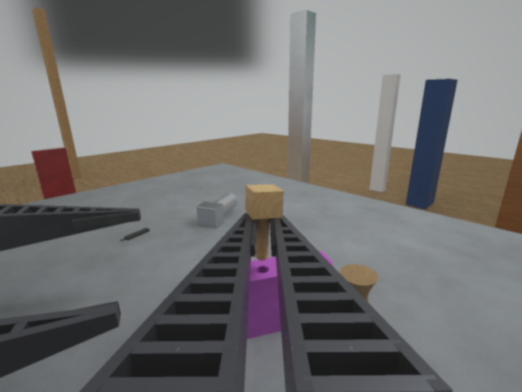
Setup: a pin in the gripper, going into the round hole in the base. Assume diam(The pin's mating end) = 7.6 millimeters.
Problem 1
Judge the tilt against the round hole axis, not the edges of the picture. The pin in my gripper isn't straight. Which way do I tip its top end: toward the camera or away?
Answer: Toward the camera.
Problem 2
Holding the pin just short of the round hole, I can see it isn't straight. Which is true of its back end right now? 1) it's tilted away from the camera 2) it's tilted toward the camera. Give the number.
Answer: 1
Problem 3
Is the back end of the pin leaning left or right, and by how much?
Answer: Right, 2°
